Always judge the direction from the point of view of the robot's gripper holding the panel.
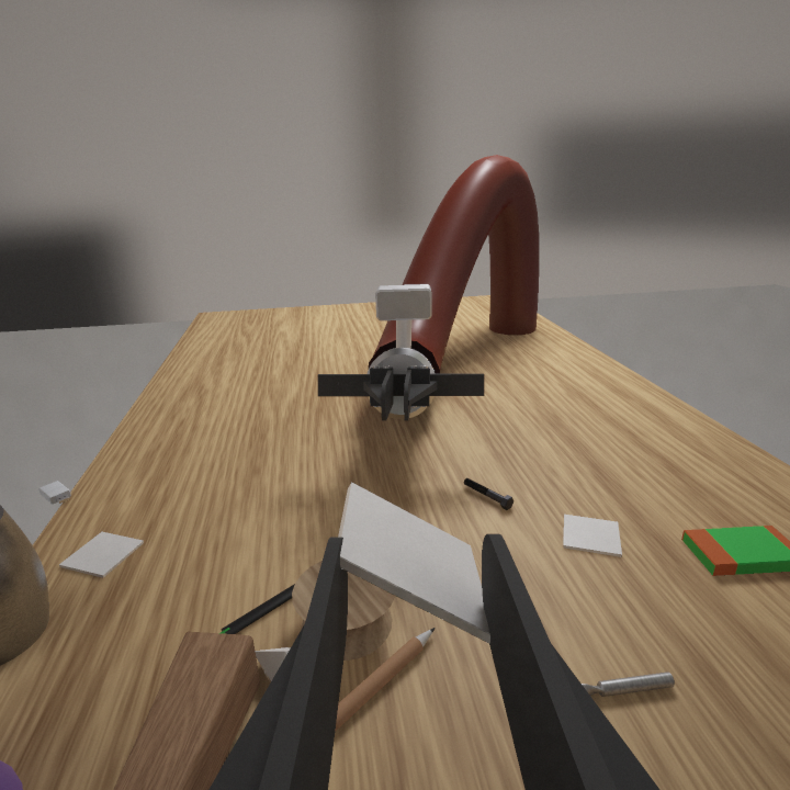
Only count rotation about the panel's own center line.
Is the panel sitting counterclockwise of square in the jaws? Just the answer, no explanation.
no
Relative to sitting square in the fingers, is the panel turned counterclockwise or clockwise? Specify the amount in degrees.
31 degrees clockwise
